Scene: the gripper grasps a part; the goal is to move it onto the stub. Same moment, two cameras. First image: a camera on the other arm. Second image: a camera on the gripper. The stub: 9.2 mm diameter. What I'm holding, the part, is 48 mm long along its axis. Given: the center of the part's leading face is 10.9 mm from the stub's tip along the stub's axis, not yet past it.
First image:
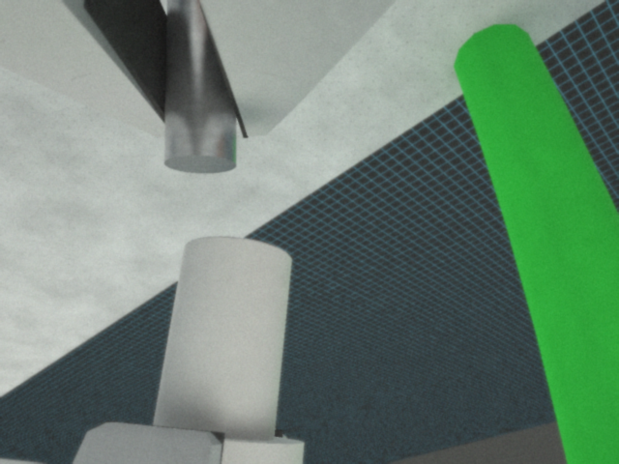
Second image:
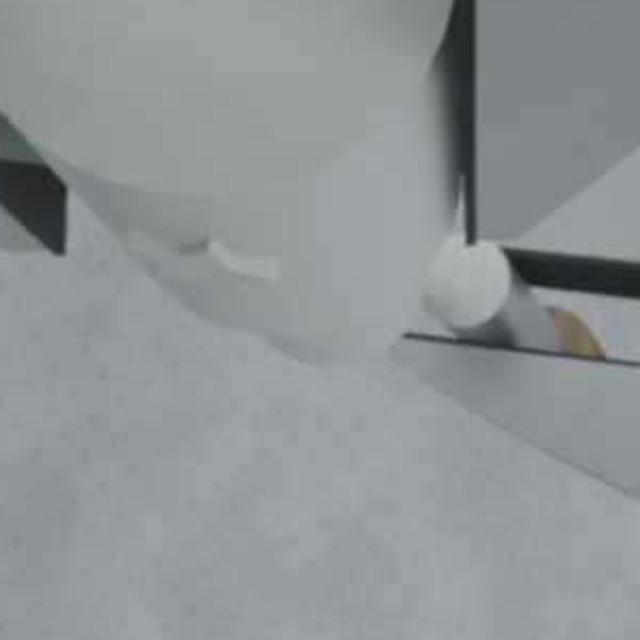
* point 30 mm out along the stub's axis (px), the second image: [361, 176]
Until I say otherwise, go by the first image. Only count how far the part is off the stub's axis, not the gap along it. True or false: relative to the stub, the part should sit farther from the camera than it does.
False
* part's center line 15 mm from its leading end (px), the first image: [224, 359]
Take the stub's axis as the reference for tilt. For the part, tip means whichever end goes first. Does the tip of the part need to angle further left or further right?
Further left
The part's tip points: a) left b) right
b
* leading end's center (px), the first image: [238, 253]
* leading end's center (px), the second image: [334, 282]
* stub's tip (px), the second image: [462, 280]
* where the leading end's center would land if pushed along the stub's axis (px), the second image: [372, 309]
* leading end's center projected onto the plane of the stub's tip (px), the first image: [238, 179]
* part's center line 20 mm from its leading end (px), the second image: [298, 193]
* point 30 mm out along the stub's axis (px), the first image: [198, 402]
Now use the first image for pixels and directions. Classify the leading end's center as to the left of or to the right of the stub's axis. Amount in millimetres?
5.1 mm right
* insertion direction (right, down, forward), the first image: [-0.02, -0.99, 0.13]
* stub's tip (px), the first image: [200, 165]
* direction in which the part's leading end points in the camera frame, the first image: [0.08, -0.94, 0.33]
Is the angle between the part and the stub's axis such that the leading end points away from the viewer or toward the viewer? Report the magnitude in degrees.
11.0° away
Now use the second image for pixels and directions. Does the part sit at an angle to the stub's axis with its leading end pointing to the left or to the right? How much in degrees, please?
12.8° left
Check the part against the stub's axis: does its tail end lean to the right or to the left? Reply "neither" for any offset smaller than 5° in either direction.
right
